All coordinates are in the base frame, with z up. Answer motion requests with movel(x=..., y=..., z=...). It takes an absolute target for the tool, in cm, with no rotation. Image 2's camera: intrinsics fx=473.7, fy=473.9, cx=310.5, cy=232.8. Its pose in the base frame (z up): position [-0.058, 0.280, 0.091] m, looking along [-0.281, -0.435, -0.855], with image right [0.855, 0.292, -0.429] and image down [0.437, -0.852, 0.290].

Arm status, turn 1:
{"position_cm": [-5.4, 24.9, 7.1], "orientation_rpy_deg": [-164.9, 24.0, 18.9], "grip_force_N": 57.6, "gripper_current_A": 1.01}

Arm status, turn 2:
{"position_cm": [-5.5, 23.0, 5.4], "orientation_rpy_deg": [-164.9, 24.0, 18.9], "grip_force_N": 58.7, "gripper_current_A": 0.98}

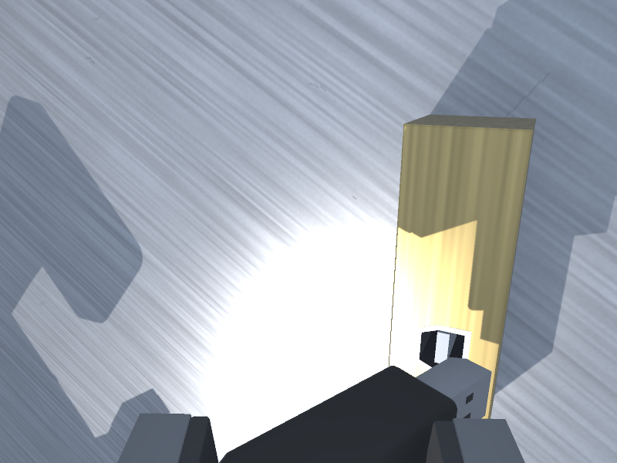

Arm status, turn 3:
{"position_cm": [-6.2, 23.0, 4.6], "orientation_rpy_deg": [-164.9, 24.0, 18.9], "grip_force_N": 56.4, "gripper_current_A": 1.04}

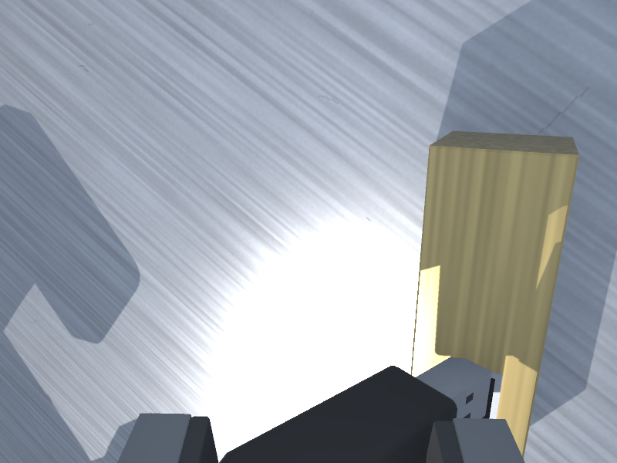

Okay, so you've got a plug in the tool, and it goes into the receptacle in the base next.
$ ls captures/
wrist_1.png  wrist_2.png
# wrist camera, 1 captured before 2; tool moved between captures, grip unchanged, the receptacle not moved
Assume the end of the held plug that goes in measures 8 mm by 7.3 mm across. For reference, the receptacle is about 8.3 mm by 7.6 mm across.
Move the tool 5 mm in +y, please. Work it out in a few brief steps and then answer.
Now at [-6.2, 23.0, 4.6]
Move by [0.0, 0.5, 0.0]
x: -6.2 + 0.0 = -6.2
y: 23.0 + 0.5 = 23.5
z: 4.6 + 0.0 = 4.6
Answer: movel(x=-6.2, y=23.5, z=4.6)

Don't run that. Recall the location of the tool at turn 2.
[-5.5, 23.0, 5.4]

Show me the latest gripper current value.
1.04 A
